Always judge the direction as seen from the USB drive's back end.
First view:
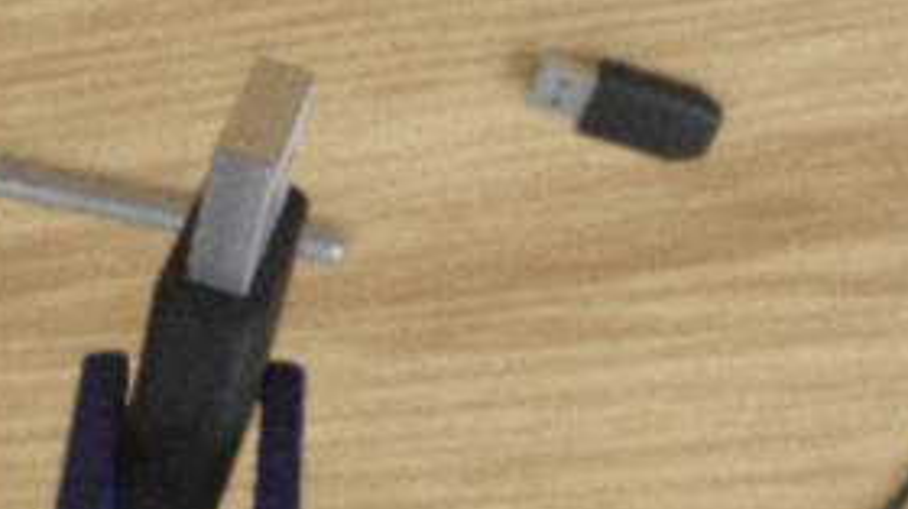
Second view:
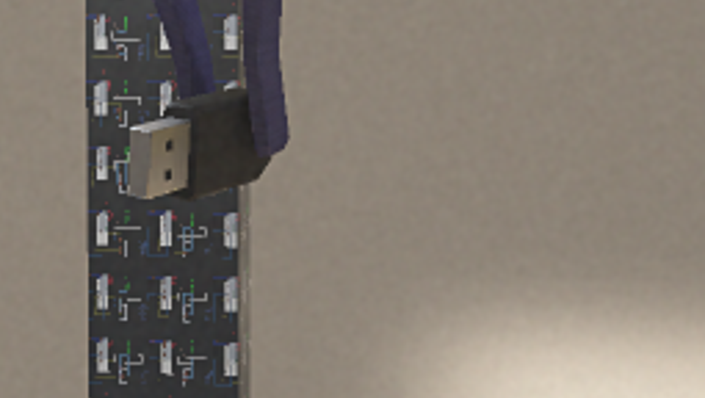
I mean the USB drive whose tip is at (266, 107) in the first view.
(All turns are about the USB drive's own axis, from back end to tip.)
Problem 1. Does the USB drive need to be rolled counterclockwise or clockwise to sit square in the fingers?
Clockwise
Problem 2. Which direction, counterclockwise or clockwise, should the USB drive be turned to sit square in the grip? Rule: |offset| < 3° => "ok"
Clockwise
